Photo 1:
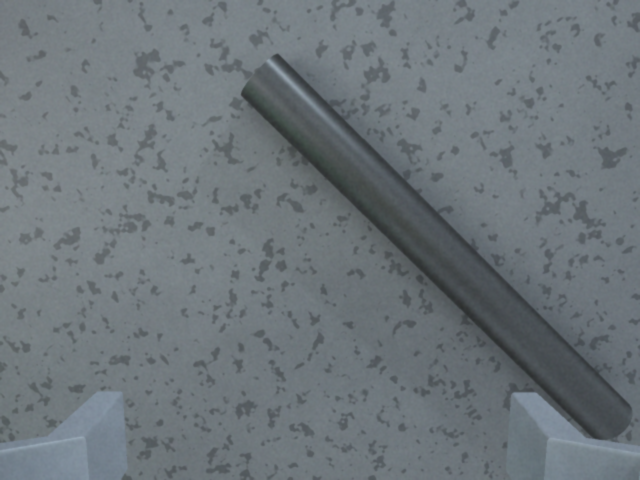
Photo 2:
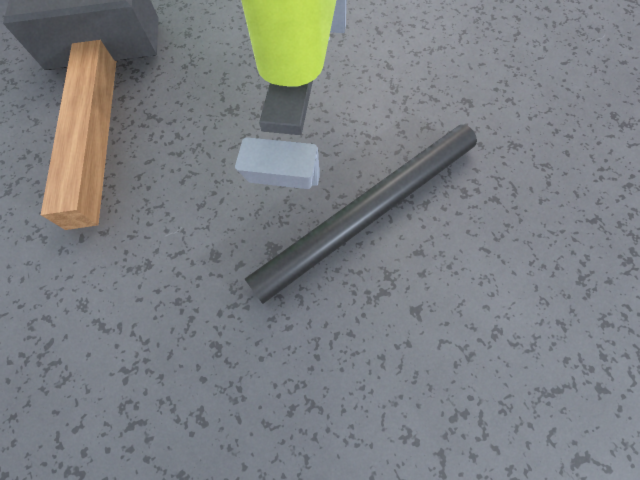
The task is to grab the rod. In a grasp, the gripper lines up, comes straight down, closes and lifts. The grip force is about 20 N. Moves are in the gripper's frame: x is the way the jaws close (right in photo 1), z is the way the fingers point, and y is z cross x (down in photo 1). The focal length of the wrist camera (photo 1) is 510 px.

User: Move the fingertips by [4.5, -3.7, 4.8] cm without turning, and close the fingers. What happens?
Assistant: It's held firmly, and lifts cleanly.
